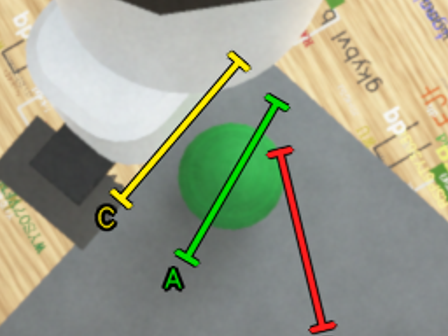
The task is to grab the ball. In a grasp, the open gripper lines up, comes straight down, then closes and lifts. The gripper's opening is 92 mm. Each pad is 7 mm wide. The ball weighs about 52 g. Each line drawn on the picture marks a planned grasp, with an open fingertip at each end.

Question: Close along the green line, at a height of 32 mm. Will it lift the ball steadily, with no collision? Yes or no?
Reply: Yes
